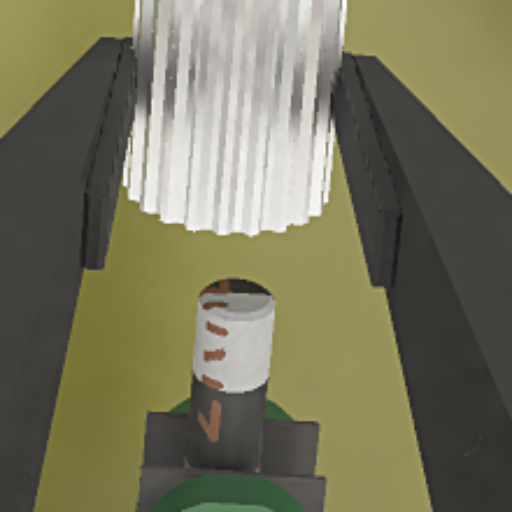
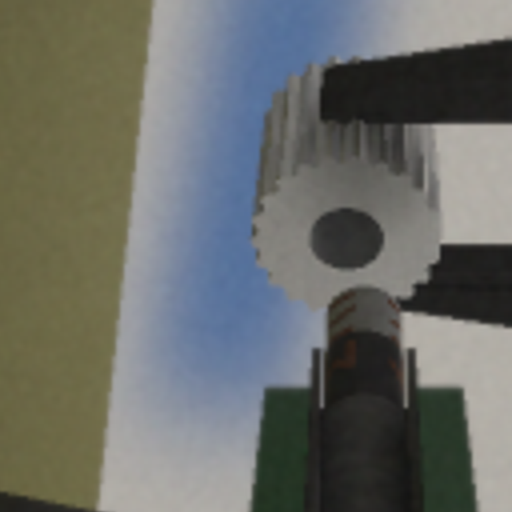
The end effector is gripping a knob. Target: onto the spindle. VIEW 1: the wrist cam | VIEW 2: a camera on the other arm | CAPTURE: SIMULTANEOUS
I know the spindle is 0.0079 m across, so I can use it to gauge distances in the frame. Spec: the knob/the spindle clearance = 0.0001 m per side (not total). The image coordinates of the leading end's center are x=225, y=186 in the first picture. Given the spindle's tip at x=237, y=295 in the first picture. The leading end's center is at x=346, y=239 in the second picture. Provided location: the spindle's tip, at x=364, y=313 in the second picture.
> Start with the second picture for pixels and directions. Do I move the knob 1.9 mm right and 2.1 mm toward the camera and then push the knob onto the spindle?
Not yet. That move goes the wrong way. Shift the knob 1.9 mm right and 2.1 mm away from the camera. Then push it straight on.
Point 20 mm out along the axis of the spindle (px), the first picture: x=254, y=108
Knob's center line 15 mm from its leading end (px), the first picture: x=237, y=45
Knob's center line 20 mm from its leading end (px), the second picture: x=348, y=146
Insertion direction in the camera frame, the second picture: [0.00, 0.58, -0.81]
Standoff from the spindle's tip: 10.8 mm
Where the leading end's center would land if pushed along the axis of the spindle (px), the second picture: x=345, y=296
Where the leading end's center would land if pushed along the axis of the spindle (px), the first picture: x=217, y=284
